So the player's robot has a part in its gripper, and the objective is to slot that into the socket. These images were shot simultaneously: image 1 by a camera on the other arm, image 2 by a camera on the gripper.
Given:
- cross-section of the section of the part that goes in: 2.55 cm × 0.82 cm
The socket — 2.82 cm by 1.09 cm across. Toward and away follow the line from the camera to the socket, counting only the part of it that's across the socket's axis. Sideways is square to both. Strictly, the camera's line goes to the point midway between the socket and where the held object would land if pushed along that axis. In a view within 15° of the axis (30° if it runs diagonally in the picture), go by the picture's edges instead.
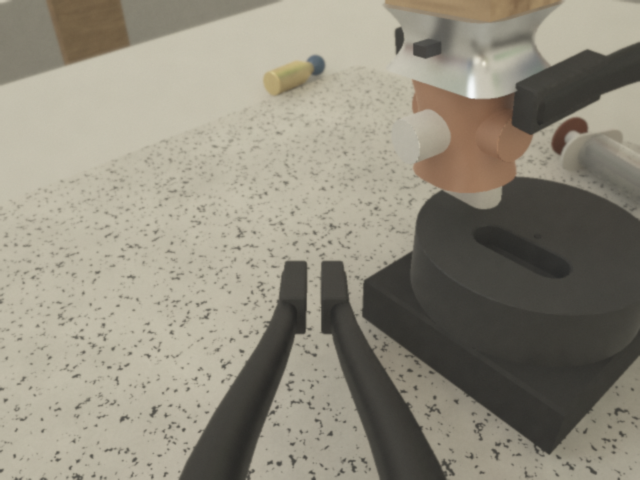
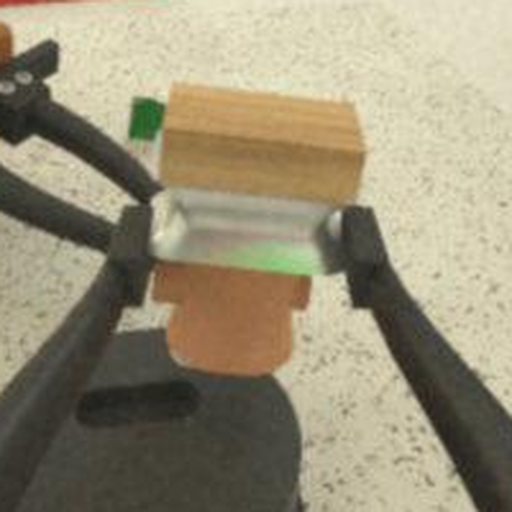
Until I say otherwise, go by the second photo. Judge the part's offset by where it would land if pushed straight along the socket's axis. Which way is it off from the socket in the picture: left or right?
Right
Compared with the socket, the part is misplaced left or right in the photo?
Right
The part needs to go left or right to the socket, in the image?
Left
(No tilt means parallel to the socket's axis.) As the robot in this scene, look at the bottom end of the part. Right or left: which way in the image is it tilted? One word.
left
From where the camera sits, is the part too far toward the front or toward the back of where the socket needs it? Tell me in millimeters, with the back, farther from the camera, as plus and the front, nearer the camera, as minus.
+3 mm
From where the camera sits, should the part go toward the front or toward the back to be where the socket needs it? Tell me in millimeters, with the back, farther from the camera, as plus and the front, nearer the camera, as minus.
-3 mm
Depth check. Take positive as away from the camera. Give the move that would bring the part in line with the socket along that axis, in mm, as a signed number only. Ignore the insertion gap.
-3
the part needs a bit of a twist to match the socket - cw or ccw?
ccw
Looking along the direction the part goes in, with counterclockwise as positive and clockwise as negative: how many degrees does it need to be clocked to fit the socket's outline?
11°
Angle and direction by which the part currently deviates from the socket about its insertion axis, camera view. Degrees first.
11° clockwise
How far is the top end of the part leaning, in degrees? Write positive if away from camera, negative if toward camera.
+4°
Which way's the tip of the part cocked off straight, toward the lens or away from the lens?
Toward
